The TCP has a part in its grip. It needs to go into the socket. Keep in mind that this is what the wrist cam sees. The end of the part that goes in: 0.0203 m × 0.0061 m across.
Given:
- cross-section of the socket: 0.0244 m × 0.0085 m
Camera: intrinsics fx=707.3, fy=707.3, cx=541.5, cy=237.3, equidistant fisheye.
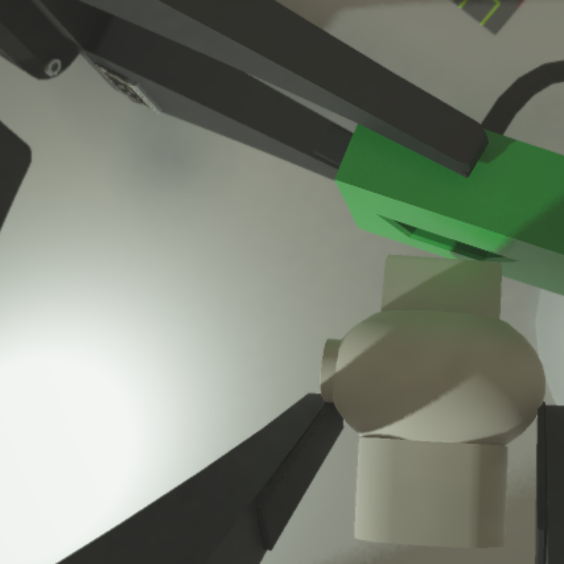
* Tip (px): (444, 263)
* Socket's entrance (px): (447, 244)
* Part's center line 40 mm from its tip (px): (431, 491)
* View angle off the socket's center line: 77 degrees
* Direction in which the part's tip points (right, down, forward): [0.02, -0.94, 0.33]
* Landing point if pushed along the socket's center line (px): (451, 242)
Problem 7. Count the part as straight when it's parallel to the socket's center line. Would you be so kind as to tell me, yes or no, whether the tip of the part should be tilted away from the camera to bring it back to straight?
No
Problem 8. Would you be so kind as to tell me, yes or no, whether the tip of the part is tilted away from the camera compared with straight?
Yes
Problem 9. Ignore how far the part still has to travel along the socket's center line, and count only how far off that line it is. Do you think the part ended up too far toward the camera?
Yes
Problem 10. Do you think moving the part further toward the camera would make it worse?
Yes
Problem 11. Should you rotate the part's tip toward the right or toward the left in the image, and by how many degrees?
Toward the right, 14°
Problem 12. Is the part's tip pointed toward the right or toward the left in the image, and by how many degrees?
Toward the left, 14°
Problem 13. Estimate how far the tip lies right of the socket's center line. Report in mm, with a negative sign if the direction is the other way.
+0.5
